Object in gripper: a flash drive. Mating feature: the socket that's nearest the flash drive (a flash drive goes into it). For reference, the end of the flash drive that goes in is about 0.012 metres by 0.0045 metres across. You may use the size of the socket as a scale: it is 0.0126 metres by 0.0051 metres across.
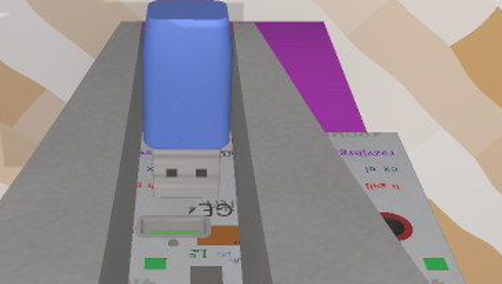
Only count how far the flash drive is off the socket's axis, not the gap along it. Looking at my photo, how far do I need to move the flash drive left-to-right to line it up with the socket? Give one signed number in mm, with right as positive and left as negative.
-2 mm
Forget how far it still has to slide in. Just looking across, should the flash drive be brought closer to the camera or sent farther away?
farther away
